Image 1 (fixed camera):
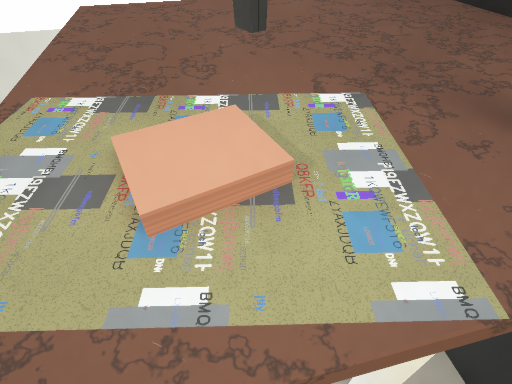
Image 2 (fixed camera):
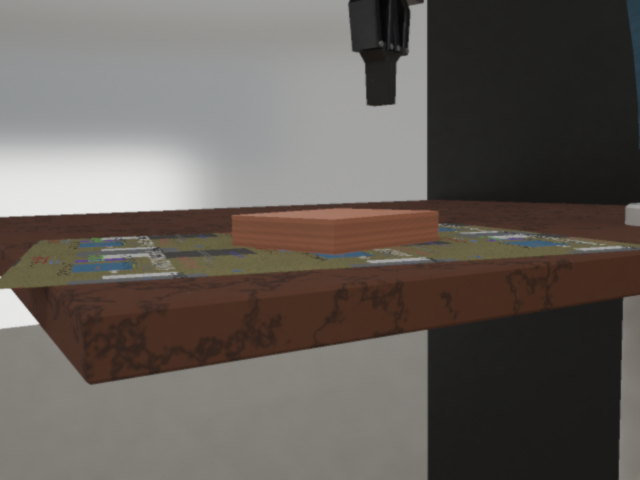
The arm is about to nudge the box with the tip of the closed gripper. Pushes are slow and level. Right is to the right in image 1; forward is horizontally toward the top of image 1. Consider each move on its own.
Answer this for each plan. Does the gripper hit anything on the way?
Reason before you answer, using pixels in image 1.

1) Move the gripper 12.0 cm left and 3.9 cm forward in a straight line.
Path of the gripper's tip: [250, 28] to [100, 15]
Height above the table: 11.2 cm to 11.2 cm
Nothing is in the way.
Answer: No

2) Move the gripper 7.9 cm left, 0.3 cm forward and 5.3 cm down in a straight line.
Path of the gripper's tip: [250, 28] to [156, 97]
Height above the table: 11.2 cm to 5.9 cm
Nothing is in the way.
Answer: No
